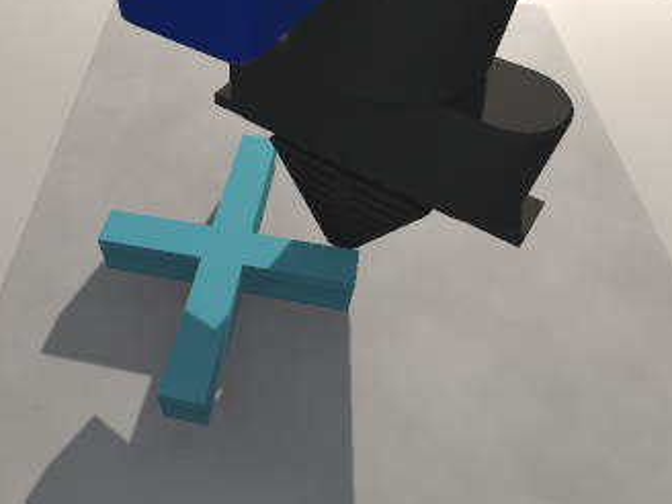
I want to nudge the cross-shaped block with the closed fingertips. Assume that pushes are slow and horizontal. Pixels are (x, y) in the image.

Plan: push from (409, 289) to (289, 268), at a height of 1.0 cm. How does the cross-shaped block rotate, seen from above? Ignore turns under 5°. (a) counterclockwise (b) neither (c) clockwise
b
